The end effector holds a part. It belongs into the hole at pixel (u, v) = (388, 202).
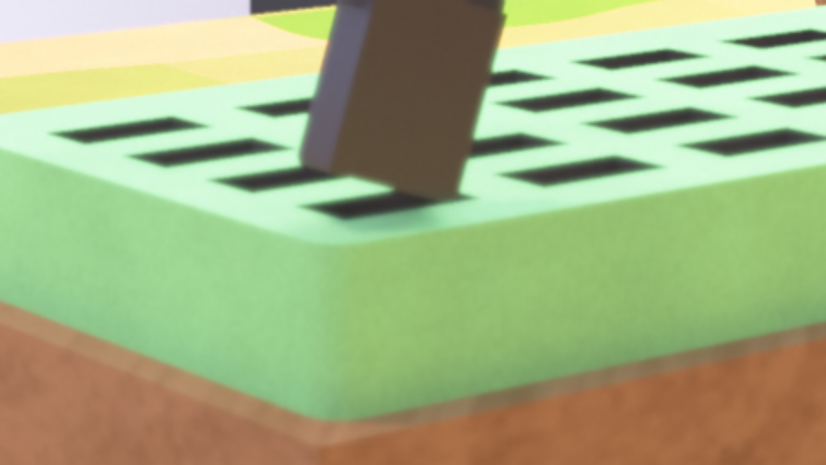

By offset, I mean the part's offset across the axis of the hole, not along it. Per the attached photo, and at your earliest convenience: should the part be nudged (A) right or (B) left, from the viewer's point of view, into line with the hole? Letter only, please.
A
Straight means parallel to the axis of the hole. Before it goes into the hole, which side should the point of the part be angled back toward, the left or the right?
It should be angled back toward the right.
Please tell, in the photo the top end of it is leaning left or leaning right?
right
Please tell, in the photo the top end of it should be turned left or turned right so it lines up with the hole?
left
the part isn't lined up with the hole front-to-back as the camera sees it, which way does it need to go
back, away from the camera
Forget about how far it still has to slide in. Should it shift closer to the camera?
No
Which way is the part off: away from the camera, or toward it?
toward
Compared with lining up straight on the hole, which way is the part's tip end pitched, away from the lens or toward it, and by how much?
Toward the lens, 10.7°
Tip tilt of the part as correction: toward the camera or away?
As correction, the tip should be tilted 10.7° away from the camera.
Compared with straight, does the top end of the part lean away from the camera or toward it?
away
